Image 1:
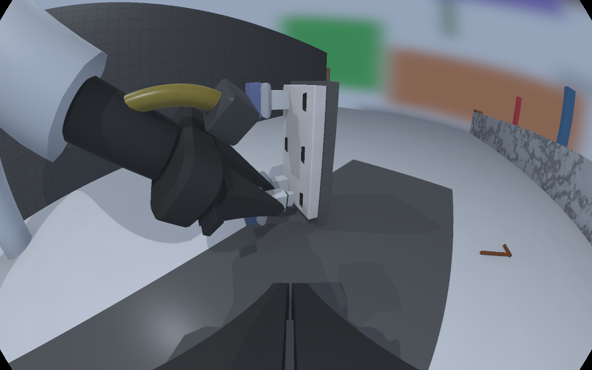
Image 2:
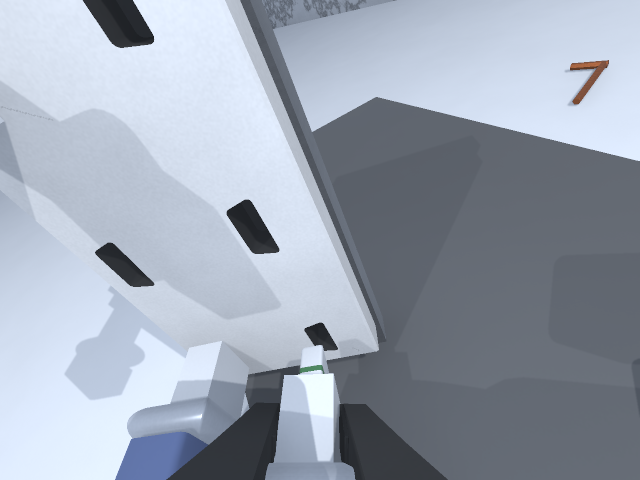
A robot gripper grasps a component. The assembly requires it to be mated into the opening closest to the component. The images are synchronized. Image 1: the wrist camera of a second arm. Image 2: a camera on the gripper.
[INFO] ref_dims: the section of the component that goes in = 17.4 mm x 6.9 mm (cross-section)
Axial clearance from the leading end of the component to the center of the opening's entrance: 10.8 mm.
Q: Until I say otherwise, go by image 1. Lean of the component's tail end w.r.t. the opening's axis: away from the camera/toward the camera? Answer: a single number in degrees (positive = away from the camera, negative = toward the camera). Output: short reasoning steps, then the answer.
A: If it were straight, the component would be seen about 68° from end-on
It's seen about 69° from end-on
Its tail end leans 69 - 68 = 1° away from the camera, so its tip points toward the camera
Answer: 1
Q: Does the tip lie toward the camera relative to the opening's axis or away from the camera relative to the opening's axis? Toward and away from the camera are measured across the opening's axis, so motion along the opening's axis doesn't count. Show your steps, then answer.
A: Image 1: tip at [292, 197], opening at [301, 199]
Image 2: tip at [315, 359], opening at [320, 338]
Let g be the gap along the axis, d the offset away from image 1's camera, and s the offset downward in image 1
s ≈ -4.4 mm
In image 1 it looks 8.6 mm out along the axis: 0.91 g + 0.41 d = 8.6
In image 2 it looks -1.7 mm across the axis (right is positive): -0.6 d + 0.8 s = -1.7
Solving: g = 10.8 mm, d = -3.0 mm
Answer: toward
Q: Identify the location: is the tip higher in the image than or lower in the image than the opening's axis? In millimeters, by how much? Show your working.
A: Tip at [292, 197], opening at [301, 199]
Gap along the axis ≈ 10.8 mm
Pushed straight in, it lands at [301, 195]
Its miss has a component of 4.1 px up in the image
Scale that way ≈ 0.91 px/mm
Offset = 4.1 / 0.91 = 4.5 mm
Answer: higher, 4.5 mm
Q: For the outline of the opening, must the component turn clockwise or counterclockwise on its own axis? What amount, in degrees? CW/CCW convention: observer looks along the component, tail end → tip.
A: counterclockwise, 12 degrees
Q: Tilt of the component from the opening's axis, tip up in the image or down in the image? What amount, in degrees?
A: down, 1 degree
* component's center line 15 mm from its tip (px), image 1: [279, 200]
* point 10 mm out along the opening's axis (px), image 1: [292, 201]
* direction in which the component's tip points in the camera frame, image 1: [0.91, -0.17, 0.38]
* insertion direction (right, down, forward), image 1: [0.90, -0.18, 0.40]
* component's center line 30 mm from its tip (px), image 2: [310, 472]
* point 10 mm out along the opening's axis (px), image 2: [320, 365]
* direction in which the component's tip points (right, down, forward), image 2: [0.03, -0.66, 0.75]
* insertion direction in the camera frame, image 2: [0.00, -0.65, 0.76]
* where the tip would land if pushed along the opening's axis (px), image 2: [316, 330]
